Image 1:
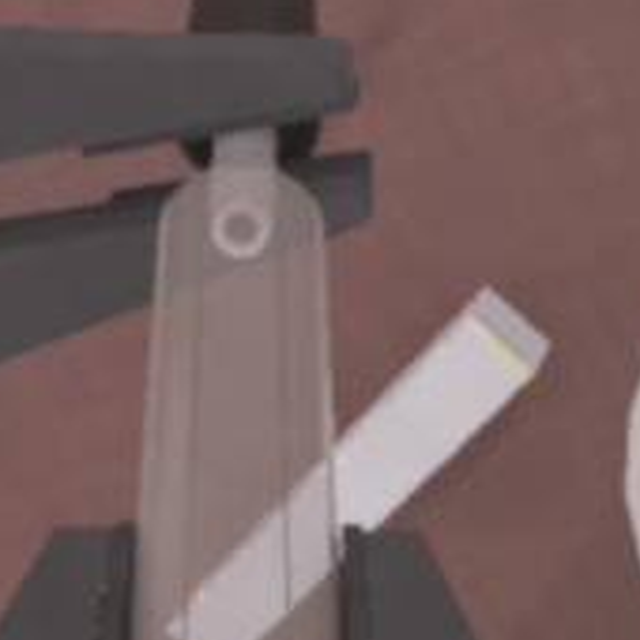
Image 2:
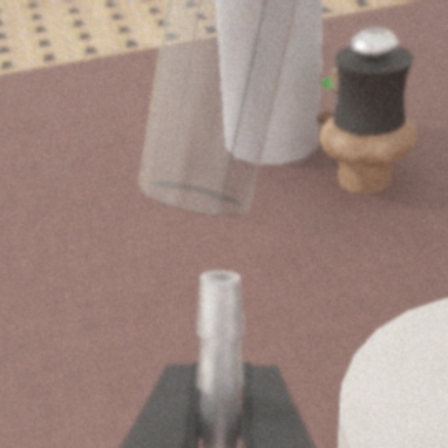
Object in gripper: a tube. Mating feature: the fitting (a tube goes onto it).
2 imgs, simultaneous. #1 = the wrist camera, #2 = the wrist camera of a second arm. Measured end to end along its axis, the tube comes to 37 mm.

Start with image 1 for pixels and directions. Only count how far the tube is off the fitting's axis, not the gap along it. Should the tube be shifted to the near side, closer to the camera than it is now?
No
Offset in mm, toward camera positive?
2.3 mm
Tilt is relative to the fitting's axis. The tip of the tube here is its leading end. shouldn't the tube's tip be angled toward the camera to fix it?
no
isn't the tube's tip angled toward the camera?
yes
